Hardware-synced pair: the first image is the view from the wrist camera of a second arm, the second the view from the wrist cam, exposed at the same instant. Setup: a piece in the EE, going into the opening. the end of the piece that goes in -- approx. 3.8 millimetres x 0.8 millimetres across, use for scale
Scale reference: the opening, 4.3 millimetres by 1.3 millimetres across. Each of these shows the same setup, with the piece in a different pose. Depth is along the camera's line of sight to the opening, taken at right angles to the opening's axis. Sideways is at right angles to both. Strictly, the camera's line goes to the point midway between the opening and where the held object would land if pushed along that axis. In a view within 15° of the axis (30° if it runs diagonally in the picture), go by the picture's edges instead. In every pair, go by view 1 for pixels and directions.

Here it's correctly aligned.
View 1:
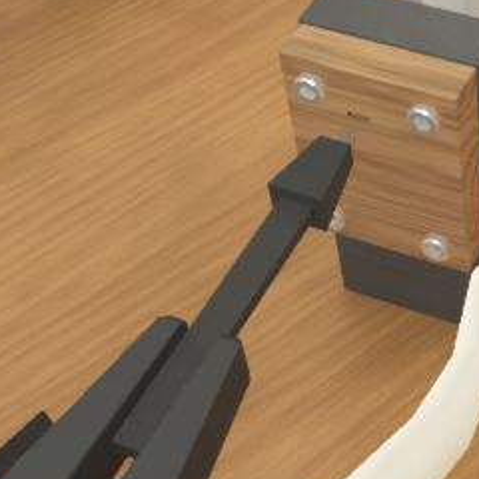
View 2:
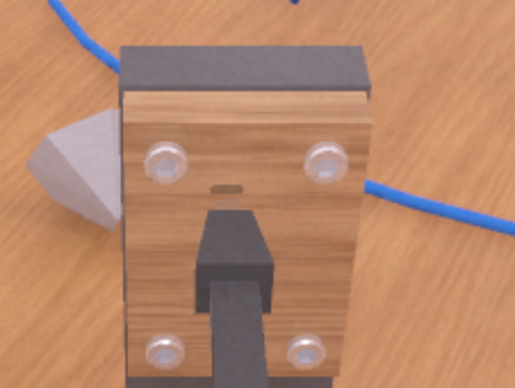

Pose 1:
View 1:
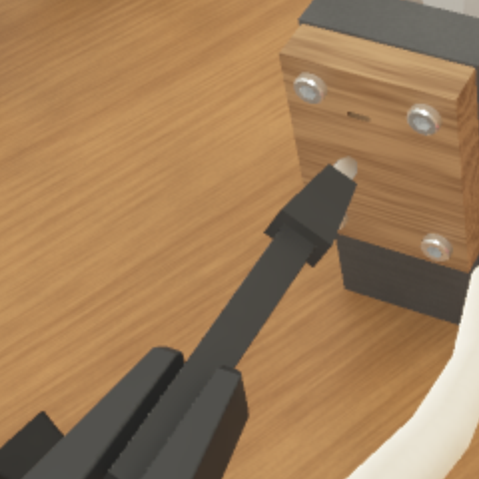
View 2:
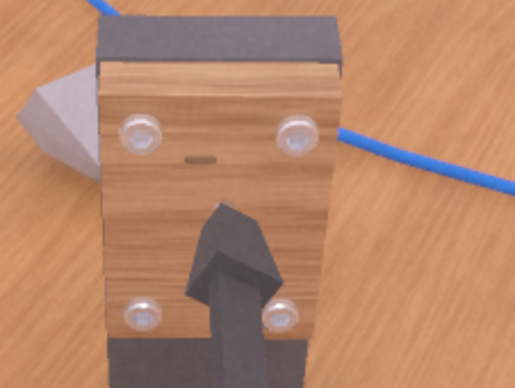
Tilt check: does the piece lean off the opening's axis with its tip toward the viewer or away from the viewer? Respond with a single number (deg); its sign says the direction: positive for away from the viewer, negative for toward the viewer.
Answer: 3

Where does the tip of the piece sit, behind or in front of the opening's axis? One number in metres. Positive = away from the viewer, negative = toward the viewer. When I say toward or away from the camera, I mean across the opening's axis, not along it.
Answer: -0.0016

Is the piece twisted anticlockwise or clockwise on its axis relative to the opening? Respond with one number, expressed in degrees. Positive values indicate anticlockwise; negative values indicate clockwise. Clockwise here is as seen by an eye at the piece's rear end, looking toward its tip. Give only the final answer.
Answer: -31

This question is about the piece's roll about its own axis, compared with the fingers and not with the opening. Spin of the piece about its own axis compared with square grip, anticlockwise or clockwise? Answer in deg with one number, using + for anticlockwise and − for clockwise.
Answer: -31

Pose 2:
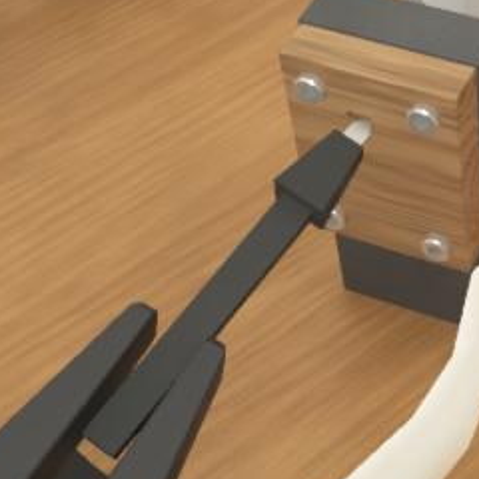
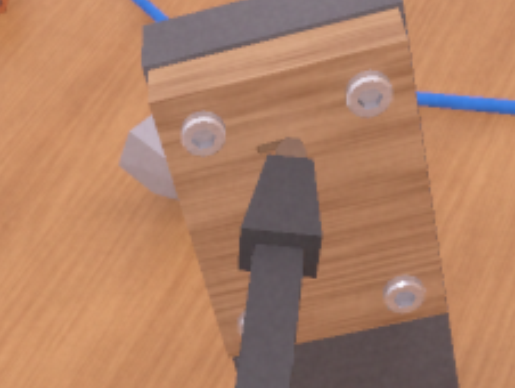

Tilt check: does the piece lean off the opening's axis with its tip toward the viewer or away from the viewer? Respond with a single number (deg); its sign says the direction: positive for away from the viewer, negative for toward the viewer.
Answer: -15

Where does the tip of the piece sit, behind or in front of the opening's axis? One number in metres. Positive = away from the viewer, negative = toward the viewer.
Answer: -0.0024

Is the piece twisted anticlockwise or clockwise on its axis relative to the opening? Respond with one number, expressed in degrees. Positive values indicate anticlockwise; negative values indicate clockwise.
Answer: -15

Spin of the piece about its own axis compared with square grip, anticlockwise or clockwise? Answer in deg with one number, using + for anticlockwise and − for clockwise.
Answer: 1

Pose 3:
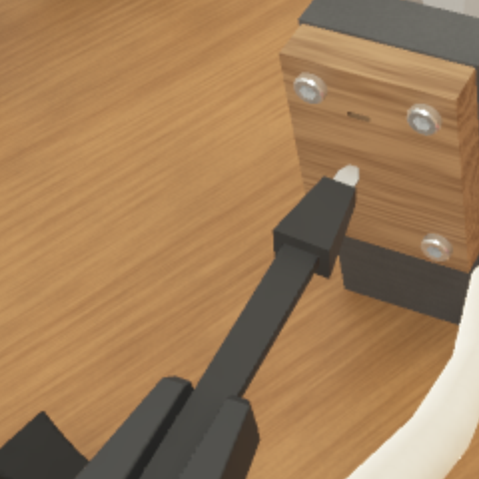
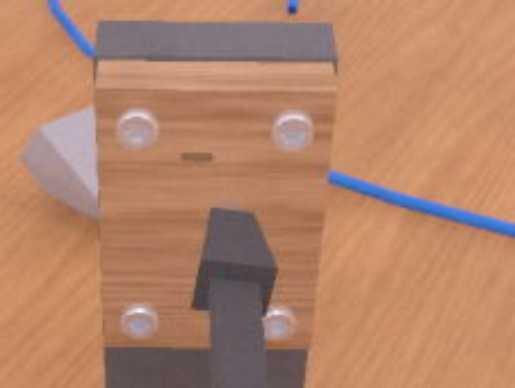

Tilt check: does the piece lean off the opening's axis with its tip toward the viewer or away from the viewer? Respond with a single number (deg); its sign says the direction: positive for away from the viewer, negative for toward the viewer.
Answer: -1

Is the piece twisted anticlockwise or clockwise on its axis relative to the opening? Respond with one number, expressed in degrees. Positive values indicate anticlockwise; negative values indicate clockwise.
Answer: -8

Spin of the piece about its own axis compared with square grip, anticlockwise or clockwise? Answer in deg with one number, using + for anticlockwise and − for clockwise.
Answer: -8
